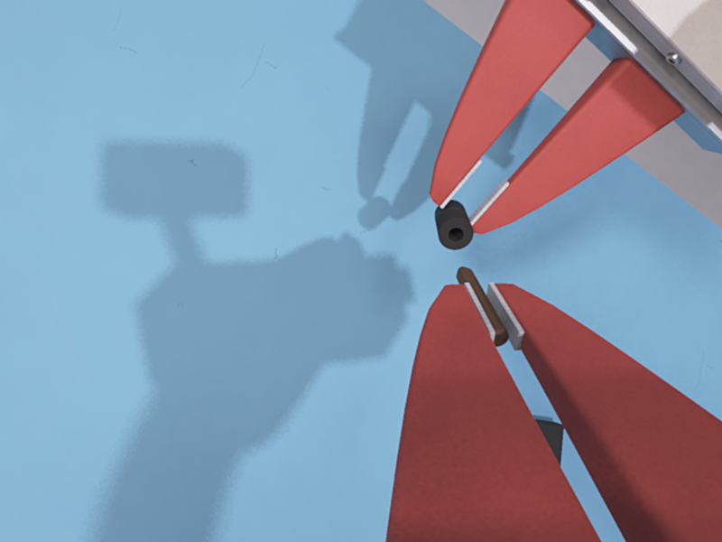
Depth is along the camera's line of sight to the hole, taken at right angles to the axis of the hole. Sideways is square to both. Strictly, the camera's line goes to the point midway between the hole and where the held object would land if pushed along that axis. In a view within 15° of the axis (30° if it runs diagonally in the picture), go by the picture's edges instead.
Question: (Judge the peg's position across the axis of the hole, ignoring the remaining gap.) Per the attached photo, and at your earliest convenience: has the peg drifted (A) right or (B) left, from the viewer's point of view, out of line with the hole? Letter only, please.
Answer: B
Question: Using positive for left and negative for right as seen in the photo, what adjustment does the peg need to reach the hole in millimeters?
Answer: -1.3 mm
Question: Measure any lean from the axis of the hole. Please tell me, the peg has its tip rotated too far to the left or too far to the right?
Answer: Too far to the left.
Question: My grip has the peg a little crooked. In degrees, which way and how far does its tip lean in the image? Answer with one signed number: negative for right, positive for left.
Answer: 6°
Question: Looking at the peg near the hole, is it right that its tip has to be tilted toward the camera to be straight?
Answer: No
